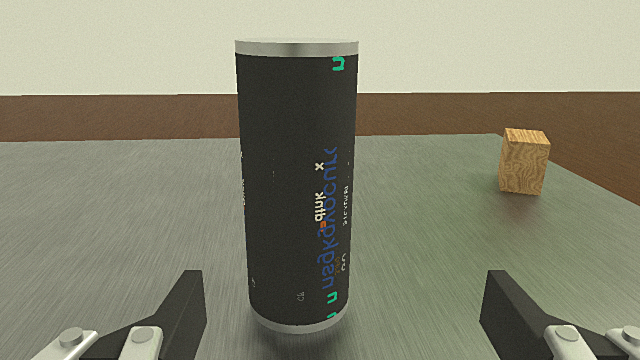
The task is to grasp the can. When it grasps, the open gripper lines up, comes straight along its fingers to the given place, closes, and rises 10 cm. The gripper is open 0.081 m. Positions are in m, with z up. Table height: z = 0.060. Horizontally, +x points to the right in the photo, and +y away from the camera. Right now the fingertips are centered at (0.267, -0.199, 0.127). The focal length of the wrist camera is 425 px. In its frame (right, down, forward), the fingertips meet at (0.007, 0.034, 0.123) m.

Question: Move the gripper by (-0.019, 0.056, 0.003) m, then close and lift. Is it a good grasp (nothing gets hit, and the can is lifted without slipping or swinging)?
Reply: No.
